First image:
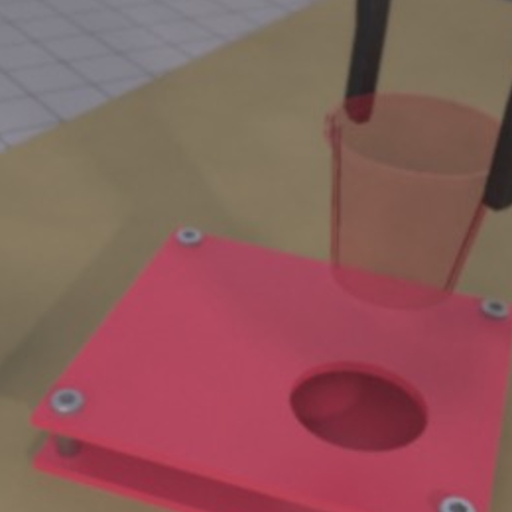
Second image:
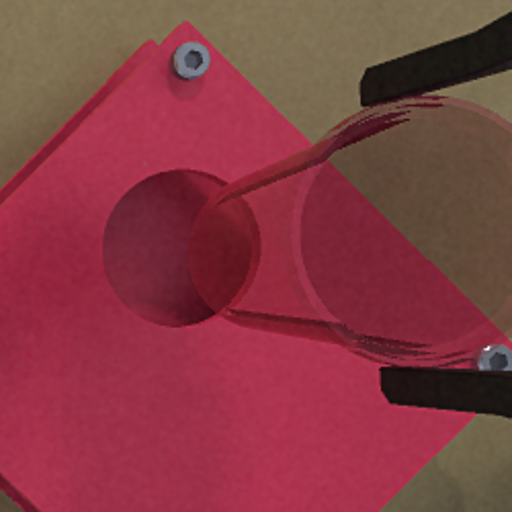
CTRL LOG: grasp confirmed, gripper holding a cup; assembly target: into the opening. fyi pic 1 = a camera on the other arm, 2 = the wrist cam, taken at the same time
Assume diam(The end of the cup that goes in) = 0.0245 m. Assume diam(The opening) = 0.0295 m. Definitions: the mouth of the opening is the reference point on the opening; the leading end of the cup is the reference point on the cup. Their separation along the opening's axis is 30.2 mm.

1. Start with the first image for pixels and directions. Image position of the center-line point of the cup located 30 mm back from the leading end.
(421, 133)
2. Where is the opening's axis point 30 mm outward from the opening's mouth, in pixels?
(382, 285)
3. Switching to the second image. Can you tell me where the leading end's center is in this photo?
(265, 252)
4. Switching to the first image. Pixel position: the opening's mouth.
(358, 404)
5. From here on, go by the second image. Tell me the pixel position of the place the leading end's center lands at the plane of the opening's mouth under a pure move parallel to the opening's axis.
(159, 263)
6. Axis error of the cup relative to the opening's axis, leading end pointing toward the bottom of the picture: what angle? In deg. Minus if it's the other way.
1
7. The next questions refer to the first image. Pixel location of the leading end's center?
(392, 273)
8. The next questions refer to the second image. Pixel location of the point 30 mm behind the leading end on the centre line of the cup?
(424, 232)
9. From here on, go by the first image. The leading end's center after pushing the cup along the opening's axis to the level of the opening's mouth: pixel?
(367, 392)
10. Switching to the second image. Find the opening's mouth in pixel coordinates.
(181, 248)
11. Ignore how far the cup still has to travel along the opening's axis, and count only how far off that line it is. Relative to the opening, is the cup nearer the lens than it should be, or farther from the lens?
Nearer
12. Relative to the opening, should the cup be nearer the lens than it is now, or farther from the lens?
Farther
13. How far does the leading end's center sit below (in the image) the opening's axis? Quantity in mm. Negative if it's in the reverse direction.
2.3
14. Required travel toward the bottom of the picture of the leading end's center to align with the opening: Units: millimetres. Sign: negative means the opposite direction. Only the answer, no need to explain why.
-2.3
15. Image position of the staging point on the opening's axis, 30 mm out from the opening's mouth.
(291, 234)
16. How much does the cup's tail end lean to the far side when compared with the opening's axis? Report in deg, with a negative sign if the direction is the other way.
1
